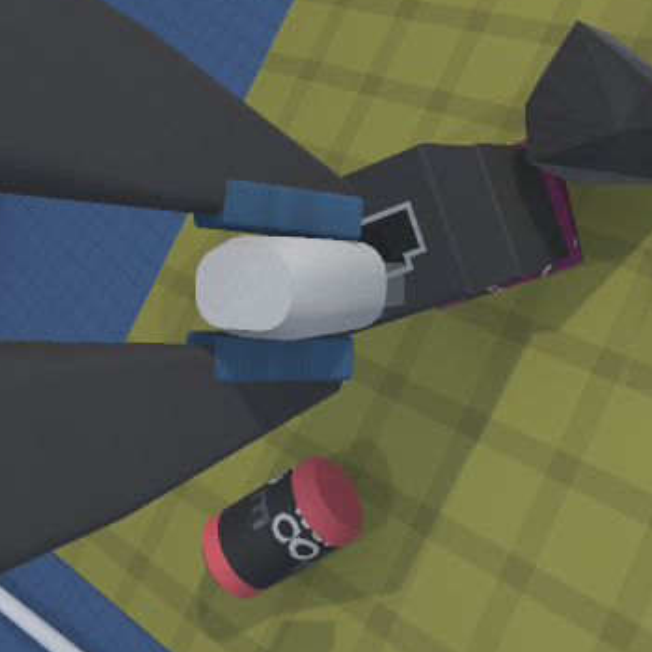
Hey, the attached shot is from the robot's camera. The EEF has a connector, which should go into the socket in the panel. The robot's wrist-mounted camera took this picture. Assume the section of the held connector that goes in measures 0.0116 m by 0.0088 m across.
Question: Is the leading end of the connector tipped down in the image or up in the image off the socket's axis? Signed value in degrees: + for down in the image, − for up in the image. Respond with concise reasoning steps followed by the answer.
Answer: Leading end at (370, 282)
30 mm back along its center line: (288, 286)
If it were straight, that would be at (276, 309)
The difference has a component of 19.4 px up in the image
At about 7.66 px/mm, that's 19.4 / 7.66 = 2.5 mm
Its back end leans asin(2.5 / 30) = 5° that way, so its leading end points down in the image
=> 5
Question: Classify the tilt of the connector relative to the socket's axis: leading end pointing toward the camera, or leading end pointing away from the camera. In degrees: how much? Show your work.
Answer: Leading end at (370, 282)
30 mm back along its center line: (288, 286)
If it were straight, that would be at (276, 309)
The difference has a component of 16.8 px toward the camera
At about 6.61 px/mm, that's 16.8 / 6.61 = 2.5 mm
Its back end leans asin(2.5 / 30) = 5° that way, so its leading end points away from the camera
=> Away, 5 deg
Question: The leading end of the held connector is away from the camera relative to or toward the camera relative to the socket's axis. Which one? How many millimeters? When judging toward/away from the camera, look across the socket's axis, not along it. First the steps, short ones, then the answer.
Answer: Leading end at (370, 282), socket at (382, 239)
Gap along the axis ≈ 9.3 mm
Pushed straight in, it lands at (393, 275)
Its miss has a component of 2.1 px toward the camera
Scale that way ≈ 5.36 px/mm
Offset = 2.1 / 5.36 = 0.4 mm
=> Toward, 0.4 mm
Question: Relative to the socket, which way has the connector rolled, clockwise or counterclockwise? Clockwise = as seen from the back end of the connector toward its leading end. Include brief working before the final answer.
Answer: Across its leading end, its midline runs from (369, 309) to (371, 255)
Matched to the socket, that would run from (378, 308) to (362, 256)
So it's rolled about 20° clockwise
=> Clockwise
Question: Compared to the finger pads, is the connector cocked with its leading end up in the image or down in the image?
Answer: Up
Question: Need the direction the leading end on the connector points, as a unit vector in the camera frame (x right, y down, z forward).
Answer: [0.32, -0.04, 0.95]
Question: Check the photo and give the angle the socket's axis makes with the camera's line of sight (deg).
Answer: 24 deg
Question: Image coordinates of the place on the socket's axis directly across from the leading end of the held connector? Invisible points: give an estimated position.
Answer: (359, 243)
